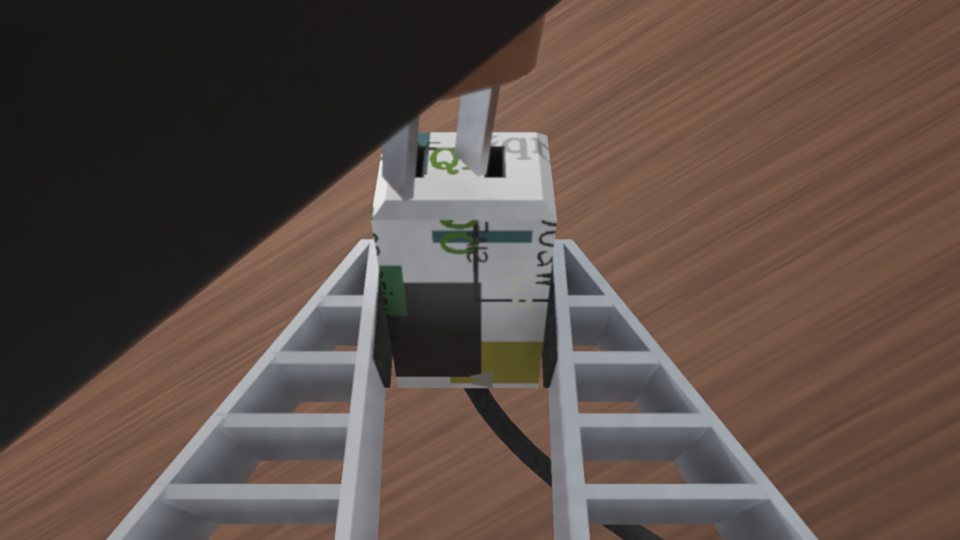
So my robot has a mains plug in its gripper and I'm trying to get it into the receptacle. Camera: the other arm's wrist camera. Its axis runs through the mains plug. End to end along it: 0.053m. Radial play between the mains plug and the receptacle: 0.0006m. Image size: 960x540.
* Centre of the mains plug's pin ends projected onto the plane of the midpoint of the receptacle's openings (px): [435, 195]
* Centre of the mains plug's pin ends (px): [434, 177]
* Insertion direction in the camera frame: [0.00, 0.69, 0.73]
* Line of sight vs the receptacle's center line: 53°
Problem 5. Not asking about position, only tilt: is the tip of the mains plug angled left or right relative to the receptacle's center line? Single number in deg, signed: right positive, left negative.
-7
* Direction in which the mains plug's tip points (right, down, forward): [-0.13, 0.71, 0.69]
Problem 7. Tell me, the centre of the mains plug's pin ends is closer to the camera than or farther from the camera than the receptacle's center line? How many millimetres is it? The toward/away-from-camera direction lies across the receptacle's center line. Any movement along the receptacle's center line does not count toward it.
8.0 mm closer
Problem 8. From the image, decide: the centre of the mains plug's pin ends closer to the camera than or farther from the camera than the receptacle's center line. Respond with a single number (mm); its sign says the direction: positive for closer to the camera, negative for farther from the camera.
8.0
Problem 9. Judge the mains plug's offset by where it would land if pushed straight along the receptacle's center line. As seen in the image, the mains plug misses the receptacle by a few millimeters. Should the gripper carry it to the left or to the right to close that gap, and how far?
To the right, 3.2 mm
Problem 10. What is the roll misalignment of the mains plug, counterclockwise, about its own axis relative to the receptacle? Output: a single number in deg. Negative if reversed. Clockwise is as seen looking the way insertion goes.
36
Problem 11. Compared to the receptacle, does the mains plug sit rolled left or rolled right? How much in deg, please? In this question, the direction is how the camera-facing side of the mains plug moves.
36° right
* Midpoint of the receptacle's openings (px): [454, 161]
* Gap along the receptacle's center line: 3.4 mm
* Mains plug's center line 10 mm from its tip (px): [440, 118]
